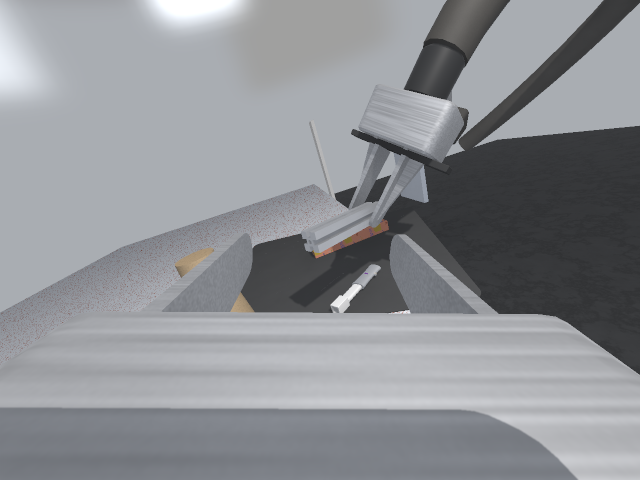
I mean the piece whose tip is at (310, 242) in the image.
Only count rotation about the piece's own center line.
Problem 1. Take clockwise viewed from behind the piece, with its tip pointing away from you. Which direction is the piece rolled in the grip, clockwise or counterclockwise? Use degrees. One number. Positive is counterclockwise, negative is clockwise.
-30

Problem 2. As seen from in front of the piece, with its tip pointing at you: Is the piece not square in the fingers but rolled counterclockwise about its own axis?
Yes

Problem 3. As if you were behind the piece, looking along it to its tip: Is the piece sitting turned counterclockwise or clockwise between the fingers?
Clockwise

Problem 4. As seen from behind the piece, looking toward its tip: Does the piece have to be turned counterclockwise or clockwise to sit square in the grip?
Counterclockwise
